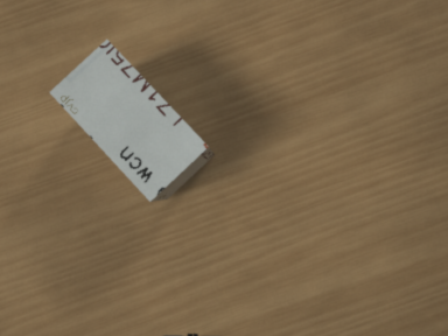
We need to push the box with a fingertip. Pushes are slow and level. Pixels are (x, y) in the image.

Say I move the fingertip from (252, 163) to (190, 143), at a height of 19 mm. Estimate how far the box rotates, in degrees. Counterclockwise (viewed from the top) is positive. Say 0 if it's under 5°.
0
